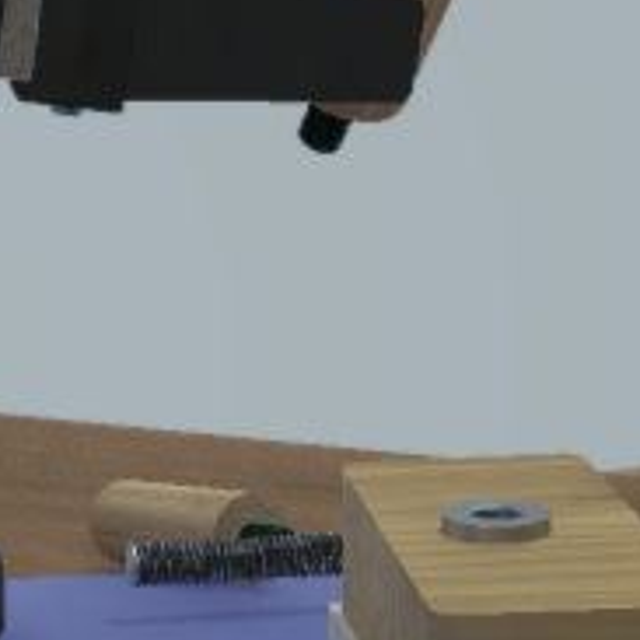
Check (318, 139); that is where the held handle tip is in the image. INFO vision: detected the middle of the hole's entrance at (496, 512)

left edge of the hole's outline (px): (470, 511)
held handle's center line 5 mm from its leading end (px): (328, 117)
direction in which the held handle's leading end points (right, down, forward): [-0.24, 0.72, 0.66]
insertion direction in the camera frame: [0.04, 0.97, 0.22]
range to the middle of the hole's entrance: 65.9 cm
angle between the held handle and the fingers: 98 deg
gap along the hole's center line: 68.4 mm
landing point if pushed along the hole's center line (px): (321, 528)
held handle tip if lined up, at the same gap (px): (497, 126)
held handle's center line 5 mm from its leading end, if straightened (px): (318, 110)
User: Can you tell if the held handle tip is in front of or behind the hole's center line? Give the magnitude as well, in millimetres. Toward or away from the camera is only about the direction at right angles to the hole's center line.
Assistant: Unclear from this view: somewhere between 16.0 mm in front and 6.0 mm in front. I'd look again from closer, or from another side.
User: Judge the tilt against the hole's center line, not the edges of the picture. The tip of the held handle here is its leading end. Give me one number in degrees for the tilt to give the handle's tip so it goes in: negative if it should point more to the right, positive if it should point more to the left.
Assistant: -21°
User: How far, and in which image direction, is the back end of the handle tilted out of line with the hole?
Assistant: 21° to the right
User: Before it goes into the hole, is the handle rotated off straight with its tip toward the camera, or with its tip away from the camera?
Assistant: It's rotated with its tip away from the camera.
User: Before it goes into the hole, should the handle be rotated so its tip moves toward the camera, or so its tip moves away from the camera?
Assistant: It should be rotated so its tip moves toward the camera.
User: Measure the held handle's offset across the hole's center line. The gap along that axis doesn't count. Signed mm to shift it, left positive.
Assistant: -30.1 mm
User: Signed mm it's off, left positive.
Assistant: 30.1 mm
